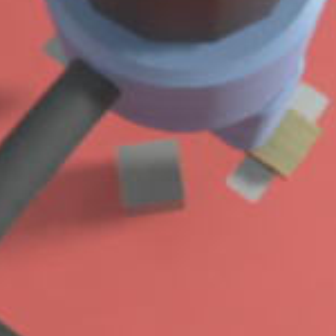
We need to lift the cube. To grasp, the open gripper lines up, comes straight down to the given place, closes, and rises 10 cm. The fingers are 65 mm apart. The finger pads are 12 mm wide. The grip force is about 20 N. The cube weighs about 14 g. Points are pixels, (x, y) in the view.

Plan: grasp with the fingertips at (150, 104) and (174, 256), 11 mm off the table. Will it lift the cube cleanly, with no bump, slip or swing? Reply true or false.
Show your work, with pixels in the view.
Way in: clear.
The fingers overlap it by 14 mm from their tips.
Width at the pads: 24 mm
Once gripped, the pads press on it head-on.
Weight: about 14 g
Center of mass: (150, 178), 5 mm horizontally from the middle of where it's gripped
The pads can hold that.
Answer: true
